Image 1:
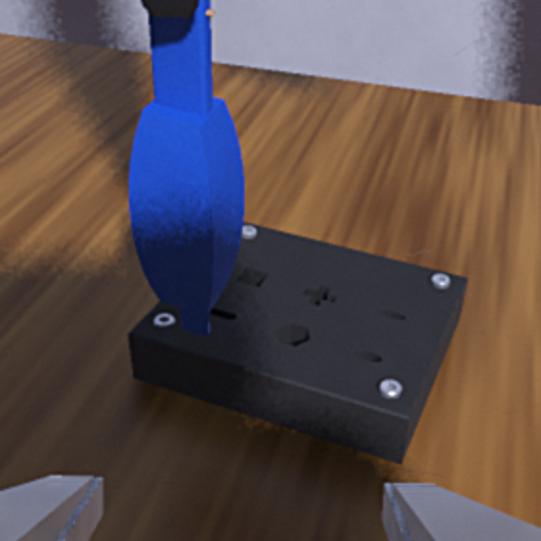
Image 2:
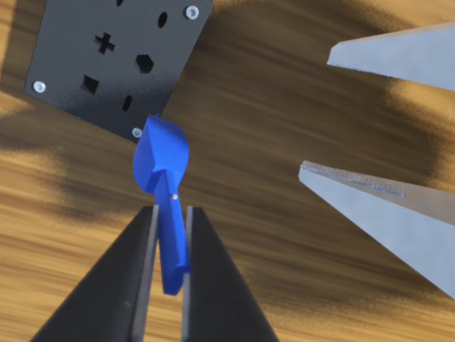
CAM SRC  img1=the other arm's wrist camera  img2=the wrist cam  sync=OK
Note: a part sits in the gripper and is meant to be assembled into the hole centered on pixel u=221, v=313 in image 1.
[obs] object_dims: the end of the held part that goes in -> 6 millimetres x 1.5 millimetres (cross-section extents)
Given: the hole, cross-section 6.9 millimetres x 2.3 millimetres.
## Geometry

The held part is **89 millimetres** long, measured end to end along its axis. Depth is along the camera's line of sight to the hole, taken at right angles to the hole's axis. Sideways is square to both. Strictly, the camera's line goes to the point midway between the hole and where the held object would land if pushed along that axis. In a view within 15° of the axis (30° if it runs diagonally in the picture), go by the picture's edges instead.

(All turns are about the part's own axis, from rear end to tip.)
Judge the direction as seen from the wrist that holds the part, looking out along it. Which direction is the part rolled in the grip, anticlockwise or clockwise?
clockwise
